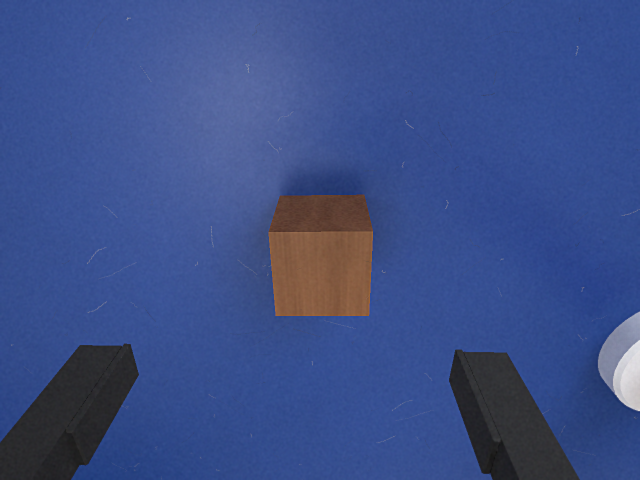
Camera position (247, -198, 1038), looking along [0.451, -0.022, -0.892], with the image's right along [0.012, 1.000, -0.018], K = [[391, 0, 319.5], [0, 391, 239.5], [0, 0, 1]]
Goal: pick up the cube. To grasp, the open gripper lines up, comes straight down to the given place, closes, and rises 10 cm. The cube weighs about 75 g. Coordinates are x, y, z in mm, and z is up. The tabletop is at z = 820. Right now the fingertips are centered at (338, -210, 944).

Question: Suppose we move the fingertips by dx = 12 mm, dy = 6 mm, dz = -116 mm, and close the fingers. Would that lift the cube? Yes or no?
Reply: Yes

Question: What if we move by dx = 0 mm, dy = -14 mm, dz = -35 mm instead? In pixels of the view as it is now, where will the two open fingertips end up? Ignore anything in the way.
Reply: (138, 295) and (390, 299)

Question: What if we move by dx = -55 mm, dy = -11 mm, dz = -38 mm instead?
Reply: (117, 160) and (411, 163)

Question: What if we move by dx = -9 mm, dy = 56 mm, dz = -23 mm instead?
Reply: (310, 294) and (593, 299)

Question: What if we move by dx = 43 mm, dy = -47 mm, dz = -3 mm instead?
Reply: (43, 437) and (308, 443)

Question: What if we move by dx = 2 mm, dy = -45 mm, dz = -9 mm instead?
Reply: (20, 344) and (312, 350)
